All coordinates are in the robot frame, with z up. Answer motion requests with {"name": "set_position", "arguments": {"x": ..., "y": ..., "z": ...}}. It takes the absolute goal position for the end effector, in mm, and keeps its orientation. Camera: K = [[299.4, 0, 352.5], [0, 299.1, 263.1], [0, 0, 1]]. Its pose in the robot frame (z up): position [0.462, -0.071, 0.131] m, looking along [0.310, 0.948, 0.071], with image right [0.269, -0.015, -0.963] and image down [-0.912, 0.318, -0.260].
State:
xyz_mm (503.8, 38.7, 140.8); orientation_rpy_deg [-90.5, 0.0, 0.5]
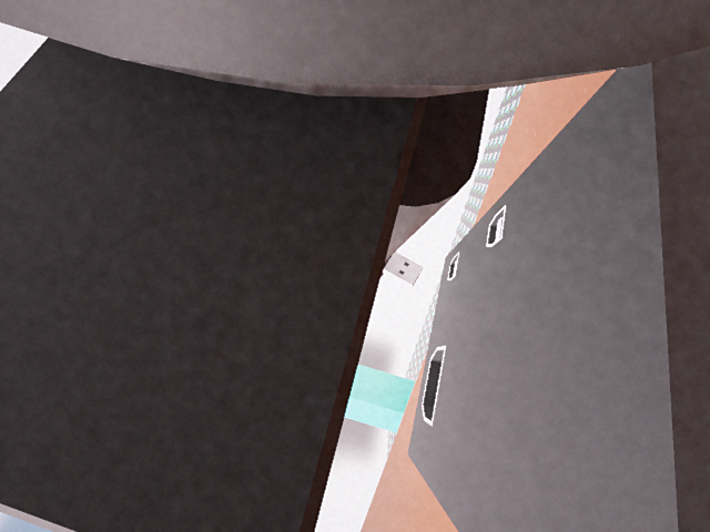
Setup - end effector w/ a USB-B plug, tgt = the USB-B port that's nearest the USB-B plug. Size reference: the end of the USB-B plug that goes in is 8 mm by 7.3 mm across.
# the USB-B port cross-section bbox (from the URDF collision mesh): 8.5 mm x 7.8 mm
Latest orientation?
[-90.5, 0.0, 0.5]
